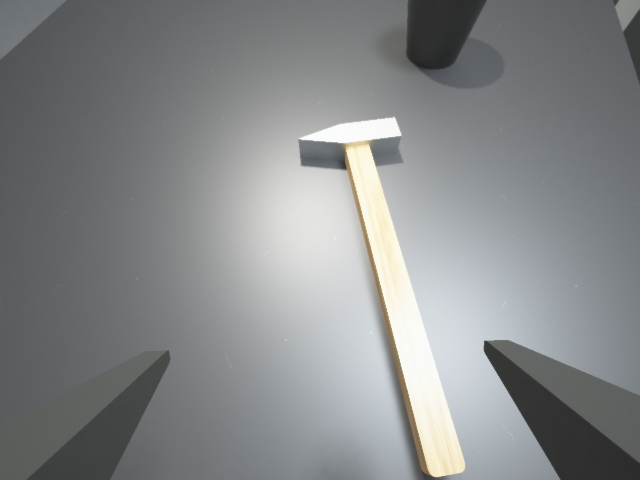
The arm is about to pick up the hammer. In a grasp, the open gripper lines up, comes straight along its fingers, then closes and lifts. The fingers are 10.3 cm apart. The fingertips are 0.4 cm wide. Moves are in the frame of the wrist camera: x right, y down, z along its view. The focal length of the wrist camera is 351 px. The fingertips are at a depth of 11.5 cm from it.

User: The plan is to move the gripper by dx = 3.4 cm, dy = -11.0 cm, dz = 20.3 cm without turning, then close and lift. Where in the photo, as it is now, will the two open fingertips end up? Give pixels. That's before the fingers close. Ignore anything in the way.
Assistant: (302, 160) and (416, 156)

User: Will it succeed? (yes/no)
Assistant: yes

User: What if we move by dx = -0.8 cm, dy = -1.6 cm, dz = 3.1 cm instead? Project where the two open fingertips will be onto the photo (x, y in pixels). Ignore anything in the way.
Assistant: (181, 292) and (429, 284)

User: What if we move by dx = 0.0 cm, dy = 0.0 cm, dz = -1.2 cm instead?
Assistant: (152, 367) and (502, 356)
